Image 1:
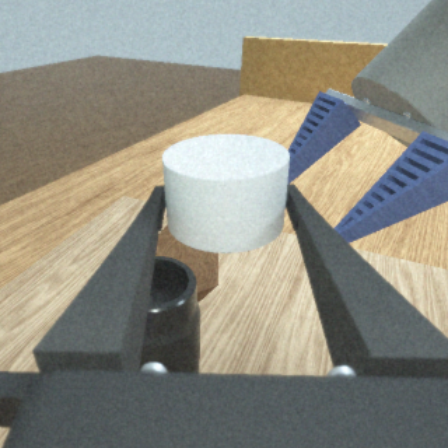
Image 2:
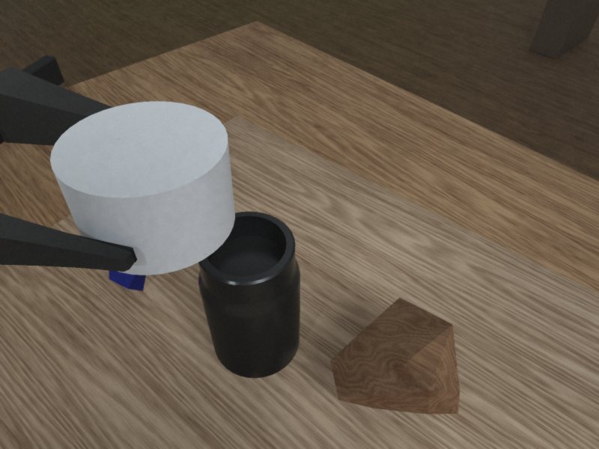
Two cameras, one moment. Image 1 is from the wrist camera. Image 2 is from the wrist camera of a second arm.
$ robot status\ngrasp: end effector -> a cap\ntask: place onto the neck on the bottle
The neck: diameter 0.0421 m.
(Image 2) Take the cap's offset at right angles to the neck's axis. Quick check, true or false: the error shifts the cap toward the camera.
True

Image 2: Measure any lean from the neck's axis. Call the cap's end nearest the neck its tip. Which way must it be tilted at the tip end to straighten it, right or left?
right

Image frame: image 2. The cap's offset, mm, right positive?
-27.9 mm

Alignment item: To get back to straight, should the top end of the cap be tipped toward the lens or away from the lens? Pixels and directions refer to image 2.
The top end should be tipped 2° toward the lens.
